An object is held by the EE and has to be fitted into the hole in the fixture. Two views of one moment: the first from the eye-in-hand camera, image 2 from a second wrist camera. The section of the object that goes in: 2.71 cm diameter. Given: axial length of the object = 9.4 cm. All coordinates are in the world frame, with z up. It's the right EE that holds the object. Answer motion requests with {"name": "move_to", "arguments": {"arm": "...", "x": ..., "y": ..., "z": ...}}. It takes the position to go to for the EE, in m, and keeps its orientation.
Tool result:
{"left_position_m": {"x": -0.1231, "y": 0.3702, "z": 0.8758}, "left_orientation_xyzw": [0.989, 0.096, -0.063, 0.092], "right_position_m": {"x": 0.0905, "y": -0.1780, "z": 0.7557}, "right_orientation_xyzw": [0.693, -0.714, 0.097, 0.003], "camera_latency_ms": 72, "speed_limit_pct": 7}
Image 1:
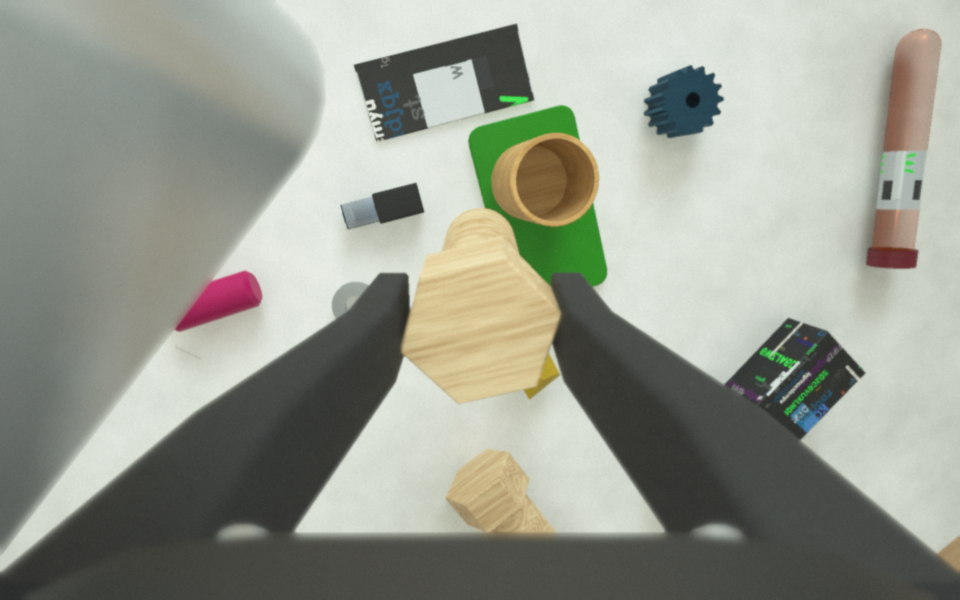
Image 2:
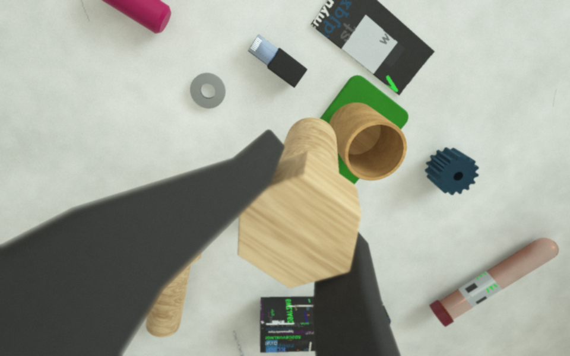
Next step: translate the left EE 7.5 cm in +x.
{"name": "move_to", "arguments": {"arm": "left", "x": -0.0481, "y": 0.3702, "z": 0.8758}}
